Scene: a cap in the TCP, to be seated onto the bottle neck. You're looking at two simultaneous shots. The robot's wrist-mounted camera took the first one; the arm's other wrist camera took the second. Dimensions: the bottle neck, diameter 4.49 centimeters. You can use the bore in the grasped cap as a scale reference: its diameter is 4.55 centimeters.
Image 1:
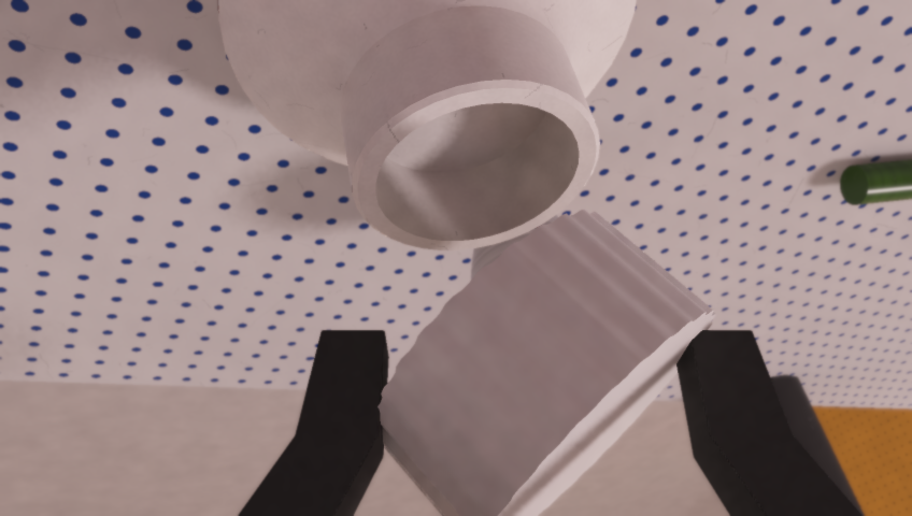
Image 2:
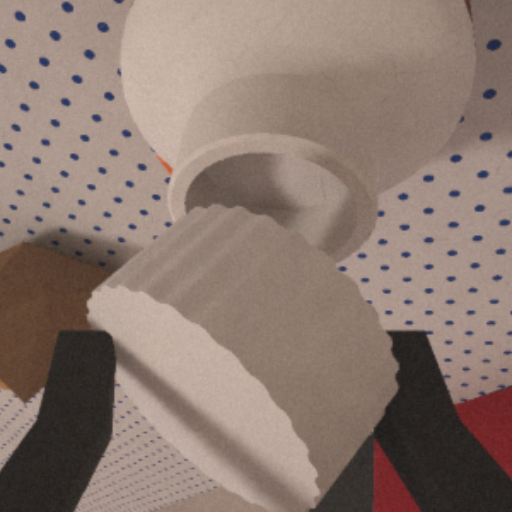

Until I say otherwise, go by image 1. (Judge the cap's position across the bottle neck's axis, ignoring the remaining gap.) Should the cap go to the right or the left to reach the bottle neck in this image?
The right

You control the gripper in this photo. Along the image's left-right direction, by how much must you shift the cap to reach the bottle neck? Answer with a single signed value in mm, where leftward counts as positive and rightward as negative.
-3.9 mm

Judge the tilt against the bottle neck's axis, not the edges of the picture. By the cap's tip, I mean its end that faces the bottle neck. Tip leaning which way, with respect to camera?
Toward the camera.

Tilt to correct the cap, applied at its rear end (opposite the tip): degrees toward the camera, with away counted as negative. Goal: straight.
8°

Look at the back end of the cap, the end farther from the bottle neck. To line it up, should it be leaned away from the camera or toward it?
Toward it

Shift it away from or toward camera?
Toward

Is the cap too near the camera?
No

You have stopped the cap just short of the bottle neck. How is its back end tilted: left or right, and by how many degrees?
Right, 30°

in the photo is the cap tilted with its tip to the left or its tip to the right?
left

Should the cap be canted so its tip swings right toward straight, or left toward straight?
Right
